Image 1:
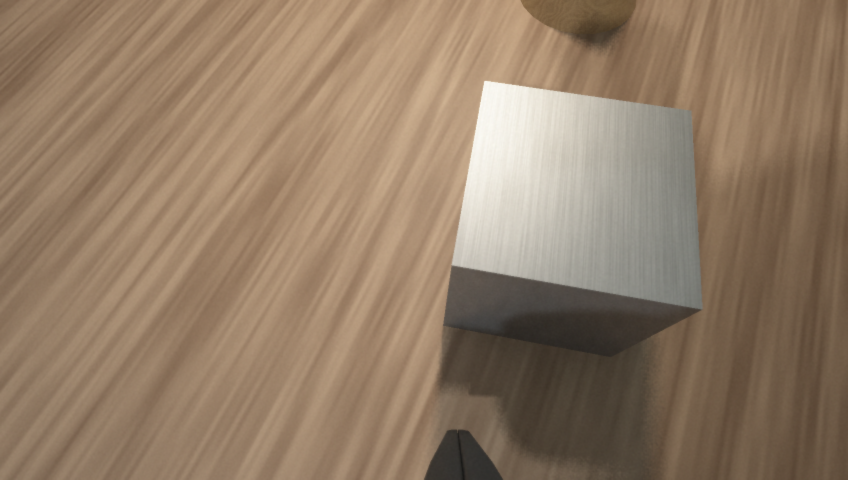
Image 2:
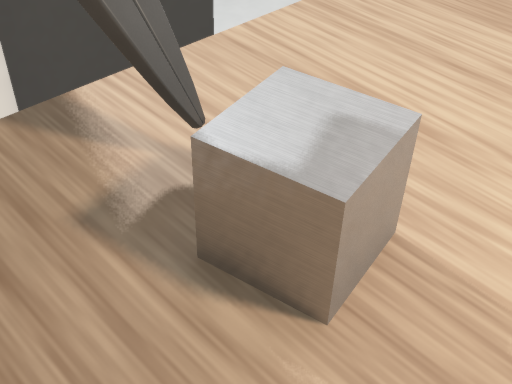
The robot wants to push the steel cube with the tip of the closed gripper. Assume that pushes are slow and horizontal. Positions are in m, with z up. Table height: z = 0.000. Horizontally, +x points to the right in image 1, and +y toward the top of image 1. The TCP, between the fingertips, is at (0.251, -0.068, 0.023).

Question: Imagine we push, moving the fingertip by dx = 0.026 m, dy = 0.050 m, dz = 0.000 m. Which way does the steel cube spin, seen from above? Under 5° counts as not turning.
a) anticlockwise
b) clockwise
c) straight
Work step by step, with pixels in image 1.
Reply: The push goes from (457, 435) to (526, 281).
In image 1, it goes mostly up.
The center of mass is at (552, 230). Projected to the push's height, it's at (546, 241).
The push's line passes through the center of mass.
Pushing up, through the center of mass, slides it with almost no turn.
Answer: c

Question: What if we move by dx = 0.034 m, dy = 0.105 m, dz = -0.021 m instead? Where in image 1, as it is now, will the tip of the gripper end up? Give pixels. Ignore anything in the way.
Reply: (524, 180)

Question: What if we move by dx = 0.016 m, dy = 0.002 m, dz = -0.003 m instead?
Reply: (507, 427)
